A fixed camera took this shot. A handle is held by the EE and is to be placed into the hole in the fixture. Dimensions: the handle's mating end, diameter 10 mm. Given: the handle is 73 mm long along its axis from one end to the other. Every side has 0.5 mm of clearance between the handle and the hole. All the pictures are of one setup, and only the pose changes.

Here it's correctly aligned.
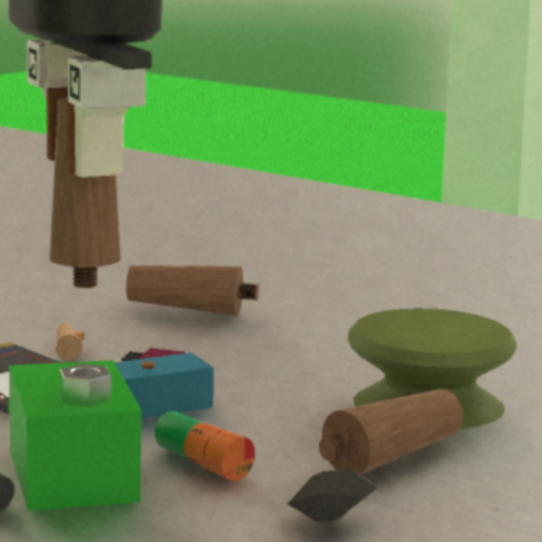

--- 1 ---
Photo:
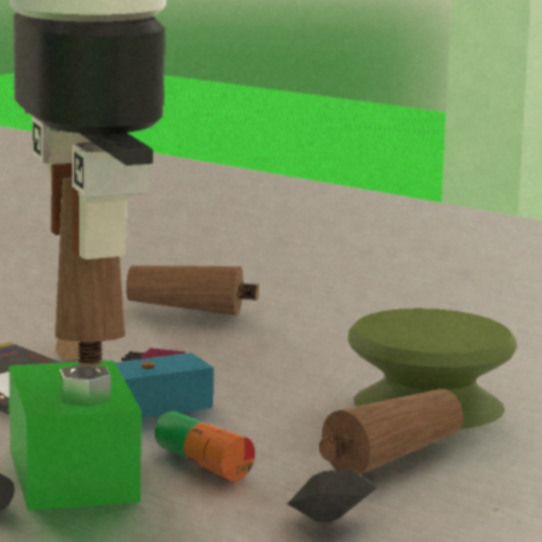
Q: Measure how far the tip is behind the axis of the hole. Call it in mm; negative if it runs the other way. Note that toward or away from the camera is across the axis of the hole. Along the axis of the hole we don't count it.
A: +0.5
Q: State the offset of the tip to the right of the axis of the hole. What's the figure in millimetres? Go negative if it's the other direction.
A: +2.0
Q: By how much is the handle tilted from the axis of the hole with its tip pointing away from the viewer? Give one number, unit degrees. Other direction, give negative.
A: -7
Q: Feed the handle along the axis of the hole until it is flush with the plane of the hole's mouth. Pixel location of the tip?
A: (90, 371)
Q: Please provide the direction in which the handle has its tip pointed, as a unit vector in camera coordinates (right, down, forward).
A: [0.00, 1.00, 0.10]

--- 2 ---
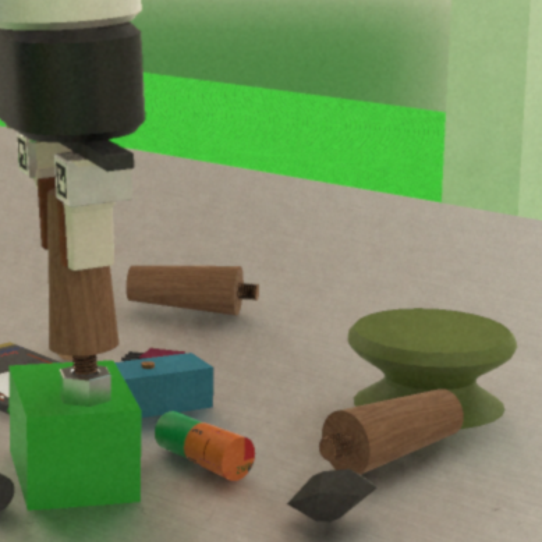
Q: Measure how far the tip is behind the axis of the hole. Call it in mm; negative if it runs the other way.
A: -0.3
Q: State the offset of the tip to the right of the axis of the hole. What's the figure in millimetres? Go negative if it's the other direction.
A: +0.1
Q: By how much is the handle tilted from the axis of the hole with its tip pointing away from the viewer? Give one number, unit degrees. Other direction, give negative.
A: +1
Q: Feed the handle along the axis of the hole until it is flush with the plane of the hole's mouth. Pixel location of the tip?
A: (85, 371)
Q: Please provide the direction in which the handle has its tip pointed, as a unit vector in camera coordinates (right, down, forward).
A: [0.04, 0.97, 0.24]

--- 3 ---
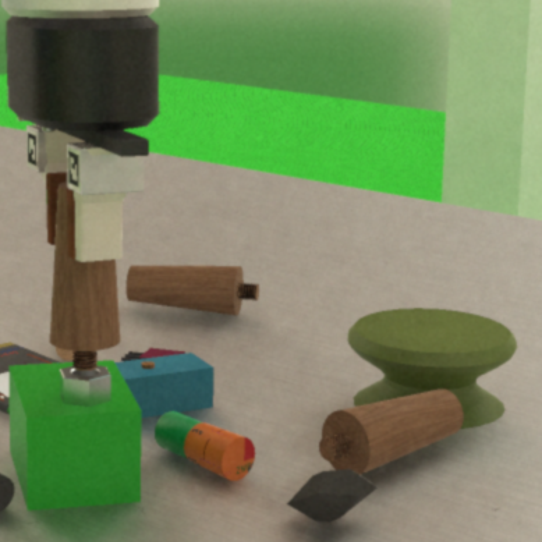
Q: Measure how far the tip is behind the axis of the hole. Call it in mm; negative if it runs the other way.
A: -2.2
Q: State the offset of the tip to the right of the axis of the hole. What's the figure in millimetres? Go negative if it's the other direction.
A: -0.1
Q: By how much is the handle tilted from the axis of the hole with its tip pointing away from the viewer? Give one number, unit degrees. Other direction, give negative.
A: 0
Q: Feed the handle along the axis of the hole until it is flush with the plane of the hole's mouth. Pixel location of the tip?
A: (85, 373)
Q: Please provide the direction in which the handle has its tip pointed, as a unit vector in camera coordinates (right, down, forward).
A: [-0.02, 0.98, 0.21]

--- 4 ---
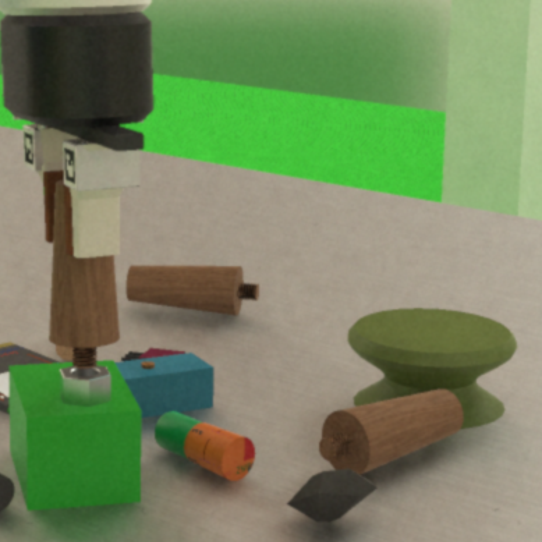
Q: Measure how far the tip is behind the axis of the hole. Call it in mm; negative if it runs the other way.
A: -1.4
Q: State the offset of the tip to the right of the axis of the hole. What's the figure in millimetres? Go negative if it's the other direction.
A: -0.1
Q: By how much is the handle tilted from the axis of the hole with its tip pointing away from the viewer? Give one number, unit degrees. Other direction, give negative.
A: -2
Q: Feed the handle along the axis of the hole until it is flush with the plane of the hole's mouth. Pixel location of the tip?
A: (84, 372)
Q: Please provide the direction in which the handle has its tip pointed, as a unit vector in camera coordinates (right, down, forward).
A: [0.00, 0.98, 0.18]

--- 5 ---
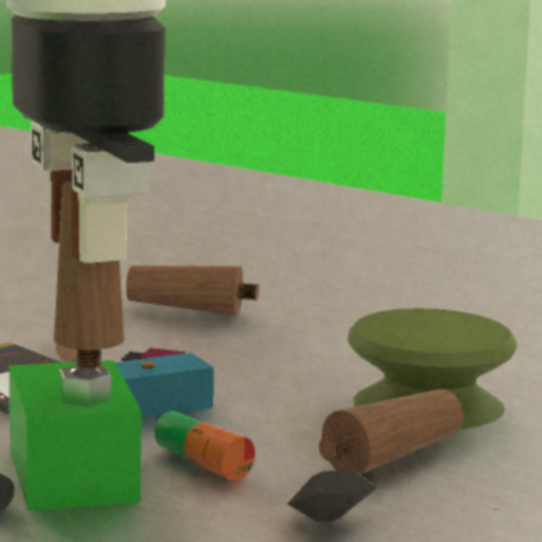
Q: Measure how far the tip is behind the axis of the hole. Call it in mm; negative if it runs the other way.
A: -2.0
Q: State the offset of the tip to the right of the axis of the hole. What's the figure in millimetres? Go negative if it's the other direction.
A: +1.5
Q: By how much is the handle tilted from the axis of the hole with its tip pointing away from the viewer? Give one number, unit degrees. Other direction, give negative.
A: 0
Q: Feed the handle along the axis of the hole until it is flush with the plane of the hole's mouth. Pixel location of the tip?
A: (89, 373)
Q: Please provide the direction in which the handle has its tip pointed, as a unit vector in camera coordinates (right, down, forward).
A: [-0.02, 0.98, 0.22]

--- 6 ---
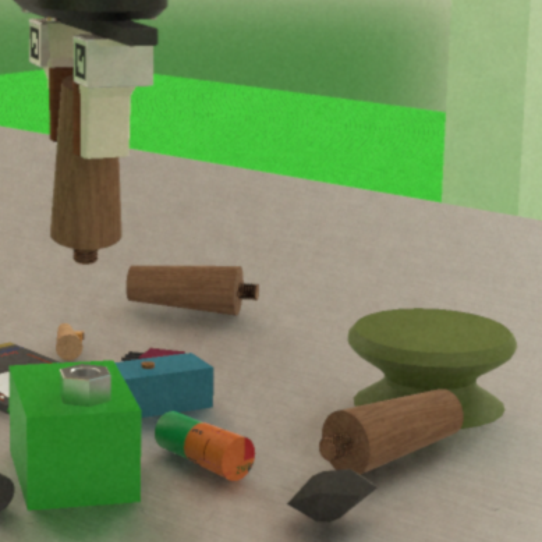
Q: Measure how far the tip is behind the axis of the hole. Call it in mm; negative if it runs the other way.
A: +0.1
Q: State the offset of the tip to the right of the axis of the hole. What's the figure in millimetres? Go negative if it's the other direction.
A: +0.1
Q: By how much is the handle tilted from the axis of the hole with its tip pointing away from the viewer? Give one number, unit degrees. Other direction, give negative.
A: +13
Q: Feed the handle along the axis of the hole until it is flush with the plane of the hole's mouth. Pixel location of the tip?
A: (85, 371)
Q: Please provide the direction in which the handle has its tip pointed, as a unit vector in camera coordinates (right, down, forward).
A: [-0.05, 0.91, 0.42]

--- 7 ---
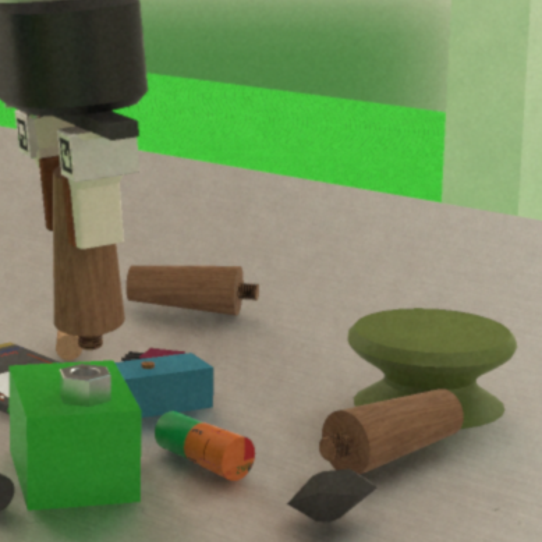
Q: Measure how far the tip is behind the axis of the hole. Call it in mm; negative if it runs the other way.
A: -4.7
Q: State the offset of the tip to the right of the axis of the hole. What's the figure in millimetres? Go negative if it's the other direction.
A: +2.2
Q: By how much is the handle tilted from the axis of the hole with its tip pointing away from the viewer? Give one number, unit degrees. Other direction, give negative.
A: +10
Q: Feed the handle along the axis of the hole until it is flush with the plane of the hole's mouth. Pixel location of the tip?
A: (90, 375)
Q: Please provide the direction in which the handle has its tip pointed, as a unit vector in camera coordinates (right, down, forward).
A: [0.02, 0.92, 0.39]
